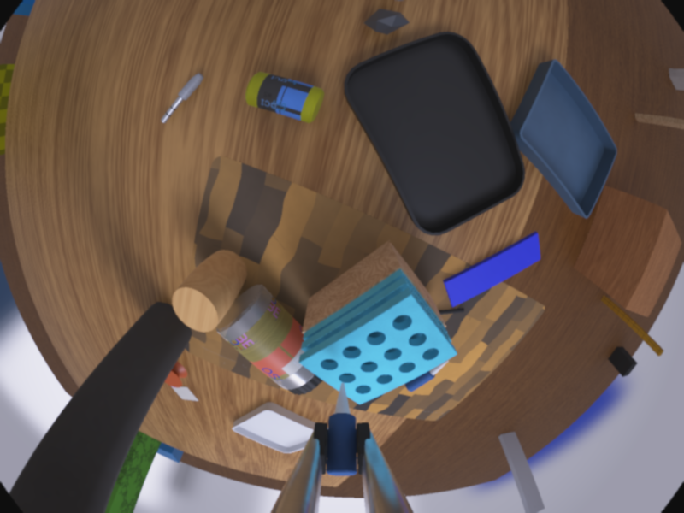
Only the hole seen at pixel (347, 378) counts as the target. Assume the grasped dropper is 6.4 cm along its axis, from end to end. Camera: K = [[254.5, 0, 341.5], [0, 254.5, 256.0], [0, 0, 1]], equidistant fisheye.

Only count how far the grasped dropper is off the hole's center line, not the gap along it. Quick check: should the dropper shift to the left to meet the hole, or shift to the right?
It should shift to the right.
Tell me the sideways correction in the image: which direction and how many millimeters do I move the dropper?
Right, 3 mm
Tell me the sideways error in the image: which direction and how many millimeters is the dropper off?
Left, 3 mm
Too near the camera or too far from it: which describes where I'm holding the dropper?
Too near the camera.
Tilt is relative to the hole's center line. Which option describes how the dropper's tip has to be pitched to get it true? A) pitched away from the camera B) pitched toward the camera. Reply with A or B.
A
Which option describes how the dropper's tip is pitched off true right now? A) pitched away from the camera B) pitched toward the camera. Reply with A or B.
B
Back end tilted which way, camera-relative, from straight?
Away from the camera.
